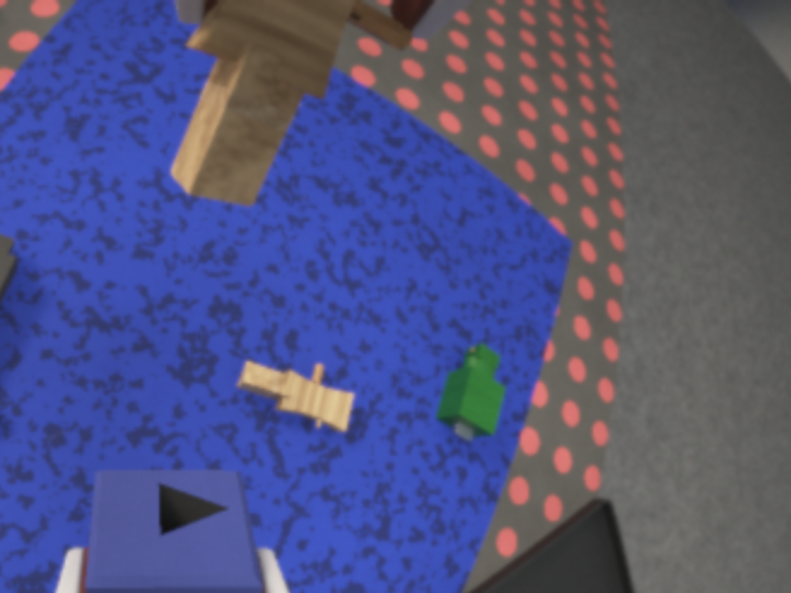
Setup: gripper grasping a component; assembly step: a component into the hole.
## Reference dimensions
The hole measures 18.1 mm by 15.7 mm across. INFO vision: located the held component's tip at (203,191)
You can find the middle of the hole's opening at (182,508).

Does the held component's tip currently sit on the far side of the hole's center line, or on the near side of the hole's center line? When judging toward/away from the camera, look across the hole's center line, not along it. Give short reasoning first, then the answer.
Leading end at (203,191), hole at (182,508)
Gap along the axis ≈ 68.9 mm
Pushed straight in, it lands at (185,518)
Its miss has a component of 10.1 px to the near side
Scale that way ≈ 3.0 px/mm
Offset = 10.1 / 3.0 = 3.4 mm
Final answer: Near side
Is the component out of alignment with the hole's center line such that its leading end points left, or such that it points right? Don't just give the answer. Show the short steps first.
Leading end at (203,191)
30 mm back along its center line: (277,23)
If it were straight, that would be at (212,8)
The difference has a component of 66.1 px right
At about 7.06 px/mm, that's 66.1 / 7.06 = 9.4 mm
Its back end leans asin(9.4 / 30) = 18° that way, so its leading end points left
Final answer: Left
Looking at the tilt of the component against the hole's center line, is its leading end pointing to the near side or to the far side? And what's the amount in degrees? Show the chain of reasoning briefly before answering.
If it were straight, the component would be seen about 79° from end-on
It's seen about 81° from end-on
Its back end leans 81 - 79 = 2° to the far side, so its leading end points to the near side
Final answer: Near side, 2°
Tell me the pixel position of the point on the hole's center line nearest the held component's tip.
(199,187)
